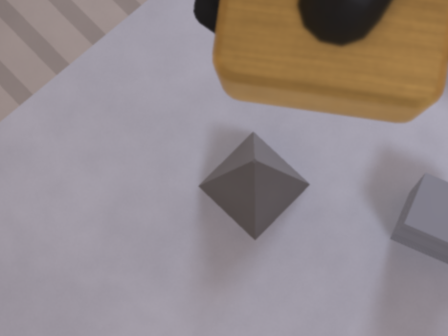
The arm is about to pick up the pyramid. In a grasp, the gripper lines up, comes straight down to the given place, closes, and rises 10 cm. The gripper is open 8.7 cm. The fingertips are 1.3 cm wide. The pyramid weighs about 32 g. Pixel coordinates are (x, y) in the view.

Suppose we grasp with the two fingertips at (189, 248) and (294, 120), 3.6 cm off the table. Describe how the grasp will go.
It's held firmly, and lifts cleanly.
